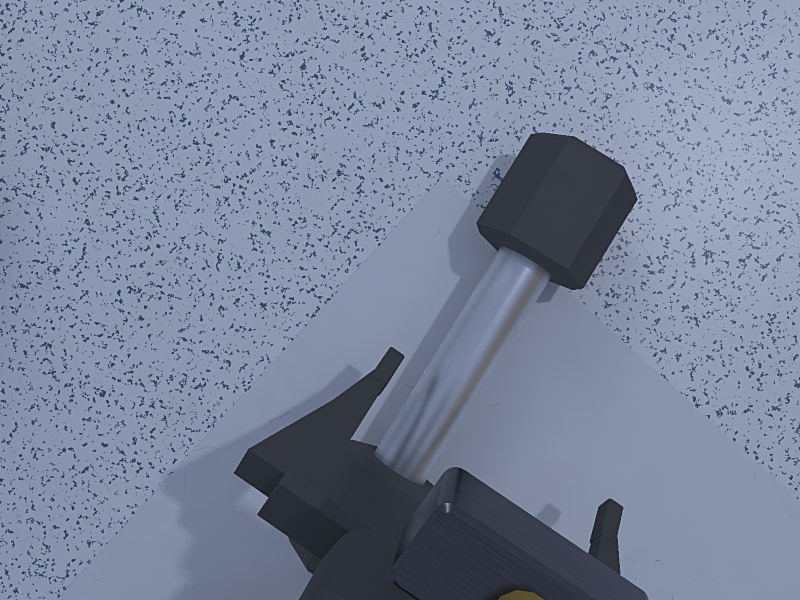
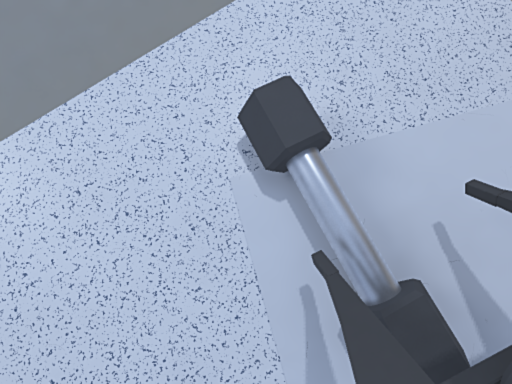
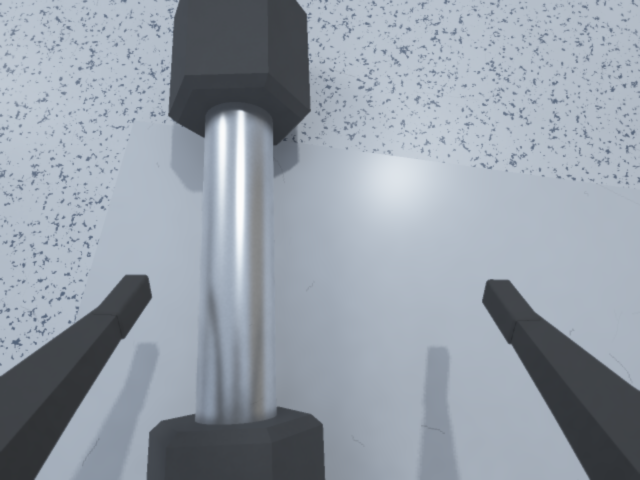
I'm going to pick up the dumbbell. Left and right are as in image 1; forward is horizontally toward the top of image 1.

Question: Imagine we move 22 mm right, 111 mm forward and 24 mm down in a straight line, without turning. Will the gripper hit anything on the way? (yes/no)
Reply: no
